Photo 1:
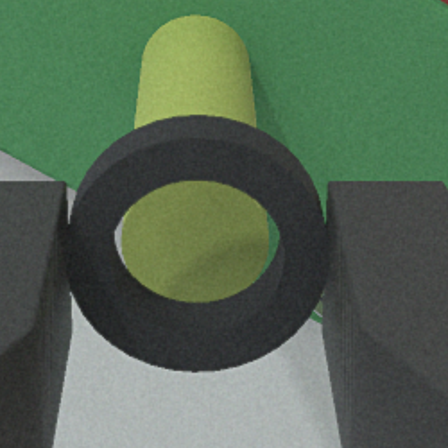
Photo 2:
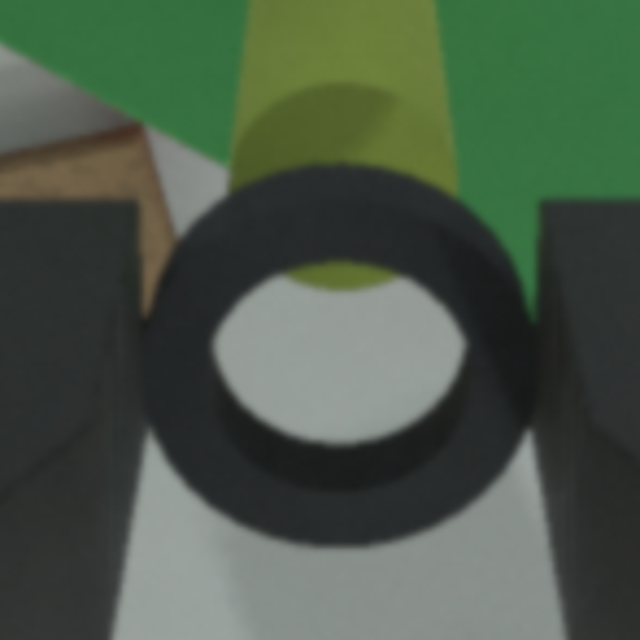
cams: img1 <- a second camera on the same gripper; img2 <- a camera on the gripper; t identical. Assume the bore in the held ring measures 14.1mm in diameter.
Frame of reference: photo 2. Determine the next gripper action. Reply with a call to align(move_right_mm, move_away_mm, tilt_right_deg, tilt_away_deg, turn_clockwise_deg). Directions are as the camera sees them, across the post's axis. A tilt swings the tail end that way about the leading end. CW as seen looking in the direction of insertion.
align(0.2, -5.3, 0, 0, 0)
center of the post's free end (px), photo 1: x=195, y=242
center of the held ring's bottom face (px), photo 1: x=197, y=229
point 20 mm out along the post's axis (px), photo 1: x=194, y=372
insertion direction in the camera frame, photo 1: [0.00, -0.32, 0.95]
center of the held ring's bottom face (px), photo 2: x=339, y=333
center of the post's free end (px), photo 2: x=342, y=189
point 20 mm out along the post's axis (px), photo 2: x=343, y=371
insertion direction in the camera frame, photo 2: [0.00, -0.32, 0.95]
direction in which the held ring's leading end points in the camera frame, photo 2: [0.00, -0.32, 0.95]
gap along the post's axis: 7.3 mm
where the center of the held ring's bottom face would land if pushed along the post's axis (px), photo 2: x=339, y=270
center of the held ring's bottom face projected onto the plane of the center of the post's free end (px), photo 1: x=197, y=190
